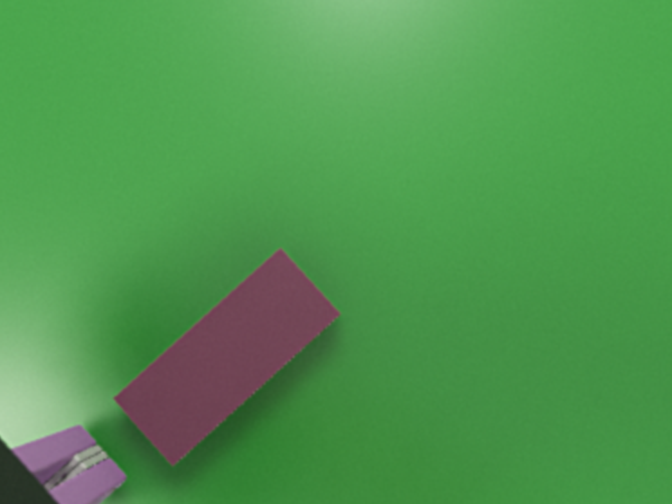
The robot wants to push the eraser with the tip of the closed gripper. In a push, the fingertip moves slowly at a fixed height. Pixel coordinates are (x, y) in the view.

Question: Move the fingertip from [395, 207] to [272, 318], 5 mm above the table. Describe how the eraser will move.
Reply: It slides along with almost no turn.
